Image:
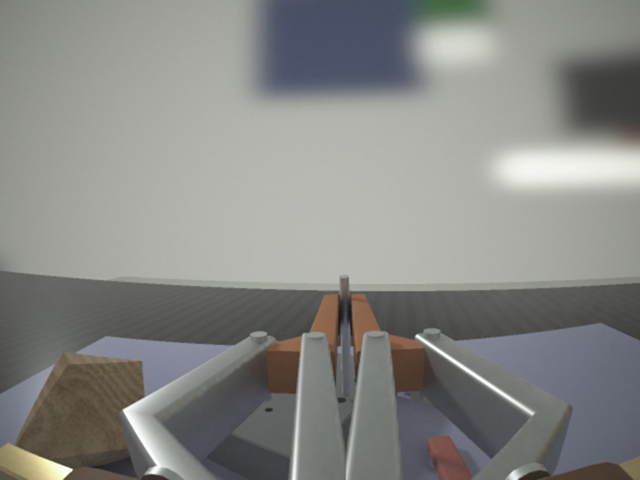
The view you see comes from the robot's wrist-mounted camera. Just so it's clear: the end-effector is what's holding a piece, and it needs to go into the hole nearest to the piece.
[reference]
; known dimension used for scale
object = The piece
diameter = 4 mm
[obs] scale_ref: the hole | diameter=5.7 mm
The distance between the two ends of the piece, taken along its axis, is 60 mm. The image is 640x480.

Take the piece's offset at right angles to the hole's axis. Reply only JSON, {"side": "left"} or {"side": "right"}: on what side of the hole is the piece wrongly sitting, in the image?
{"side": "right"}
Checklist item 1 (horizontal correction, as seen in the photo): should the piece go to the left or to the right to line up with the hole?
Left
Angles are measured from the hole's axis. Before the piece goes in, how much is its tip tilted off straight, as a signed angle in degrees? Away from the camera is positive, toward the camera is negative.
+10°
